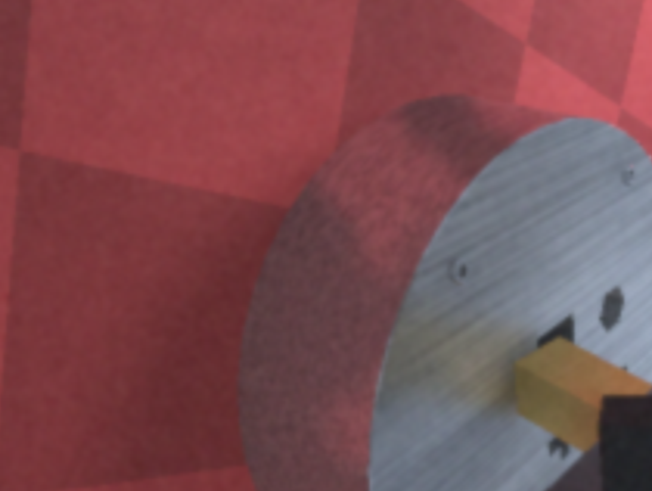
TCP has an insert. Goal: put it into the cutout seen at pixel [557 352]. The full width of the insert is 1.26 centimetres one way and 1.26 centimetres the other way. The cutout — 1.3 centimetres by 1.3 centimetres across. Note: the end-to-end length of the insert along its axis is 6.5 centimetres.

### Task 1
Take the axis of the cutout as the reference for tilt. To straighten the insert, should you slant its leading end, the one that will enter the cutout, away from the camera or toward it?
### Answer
toward
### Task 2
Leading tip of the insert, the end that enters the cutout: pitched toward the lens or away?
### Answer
Away
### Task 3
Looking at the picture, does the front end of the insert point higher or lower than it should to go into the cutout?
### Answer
higher
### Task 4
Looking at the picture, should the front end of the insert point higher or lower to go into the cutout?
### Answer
lower
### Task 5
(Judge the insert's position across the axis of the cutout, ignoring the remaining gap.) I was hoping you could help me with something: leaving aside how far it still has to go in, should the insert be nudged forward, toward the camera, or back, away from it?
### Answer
back
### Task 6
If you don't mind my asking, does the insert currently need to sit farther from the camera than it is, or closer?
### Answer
farther
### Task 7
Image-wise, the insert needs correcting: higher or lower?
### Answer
Higher
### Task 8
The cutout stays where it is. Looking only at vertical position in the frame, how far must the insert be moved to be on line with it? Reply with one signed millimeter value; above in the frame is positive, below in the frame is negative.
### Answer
+5.8 mm
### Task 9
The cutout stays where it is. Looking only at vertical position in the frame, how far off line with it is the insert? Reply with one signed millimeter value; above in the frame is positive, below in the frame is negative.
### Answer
-5.8 mm
